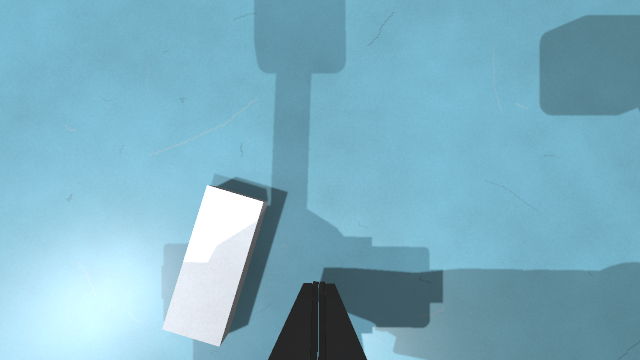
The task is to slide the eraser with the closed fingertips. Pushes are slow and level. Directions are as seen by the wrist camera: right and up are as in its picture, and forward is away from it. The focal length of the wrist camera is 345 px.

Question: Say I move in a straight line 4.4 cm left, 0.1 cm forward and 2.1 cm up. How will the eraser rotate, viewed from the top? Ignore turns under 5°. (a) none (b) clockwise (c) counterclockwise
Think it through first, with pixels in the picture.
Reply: The push goes from (318, 294) to (212, 244).
In the picture, it goes mostly left.
The center of mass is at (218, 261).
The push's line passes above the center of mass.
Pushing left, above the center of mass, turns it counterclockwise.
Answer: c

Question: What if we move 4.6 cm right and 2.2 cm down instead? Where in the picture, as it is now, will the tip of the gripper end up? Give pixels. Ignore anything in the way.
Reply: (430, 347)
